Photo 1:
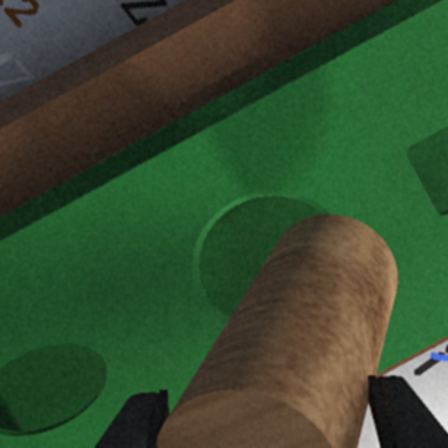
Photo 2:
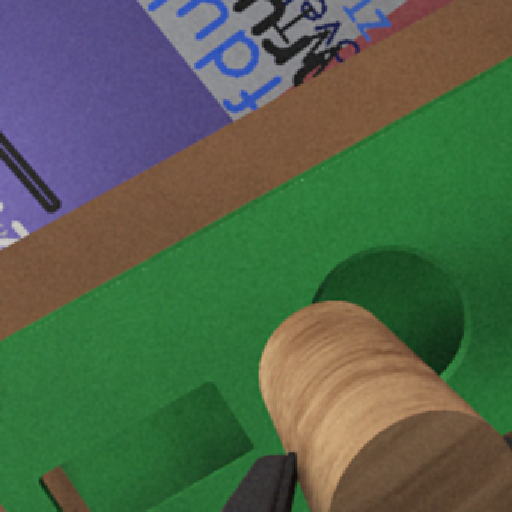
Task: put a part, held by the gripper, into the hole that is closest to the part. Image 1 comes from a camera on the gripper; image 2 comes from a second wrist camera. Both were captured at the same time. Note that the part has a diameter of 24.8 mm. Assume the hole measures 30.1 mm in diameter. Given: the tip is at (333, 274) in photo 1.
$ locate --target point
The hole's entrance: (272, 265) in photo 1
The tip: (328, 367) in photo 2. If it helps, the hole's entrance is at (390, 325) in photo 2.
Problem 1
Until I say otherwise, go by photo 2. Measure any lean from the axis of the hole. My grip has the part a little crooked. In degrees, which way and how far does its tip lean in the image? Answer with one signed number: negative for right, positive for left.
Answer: 17°
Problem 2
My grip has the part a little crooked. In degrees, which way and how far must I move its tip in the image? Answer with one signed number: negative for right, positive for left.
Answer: -17°
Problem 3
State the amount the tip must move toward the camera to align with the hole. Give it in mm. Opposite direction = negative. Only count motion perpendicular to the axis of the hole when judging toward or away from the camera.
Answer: 5
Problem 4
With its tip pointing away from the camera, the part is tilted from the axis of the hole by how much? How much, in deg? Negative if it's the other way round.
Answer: 3
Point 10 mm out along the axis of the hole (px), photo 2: (390, 342)
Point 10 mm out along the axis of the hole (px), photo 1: (273, 288)
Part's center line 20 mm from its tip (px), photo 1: (310, 329)
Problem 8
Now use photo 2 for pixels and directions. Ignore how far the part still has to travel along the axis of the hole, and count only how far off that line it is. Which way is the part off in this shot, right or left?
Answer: It's off to the left.
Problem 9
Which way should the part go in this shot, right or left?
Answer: It should go right.
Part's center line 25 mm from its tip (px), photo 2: (363, 418)
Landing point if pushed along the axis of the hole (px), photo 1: (327, 247)
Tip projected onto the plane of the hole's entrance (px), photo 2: (332, 345)
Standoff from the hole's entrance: 12 mm
